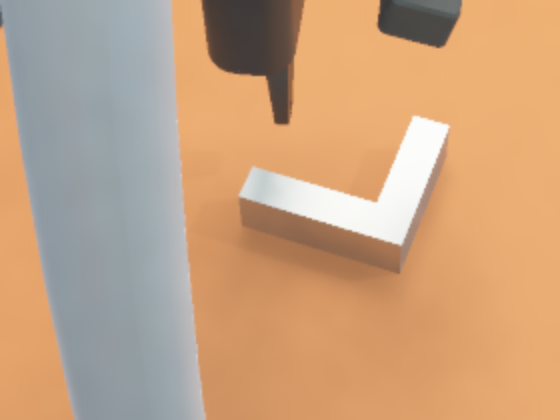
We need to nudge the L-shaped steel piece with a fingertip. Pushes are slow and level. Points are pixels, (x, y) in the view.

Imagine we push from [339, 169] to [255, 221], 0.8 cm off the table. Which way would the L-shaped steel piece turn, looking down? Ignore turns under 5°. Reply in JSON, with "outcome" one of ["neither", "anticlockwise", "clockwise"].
{"outcome": "anticlockwise"}
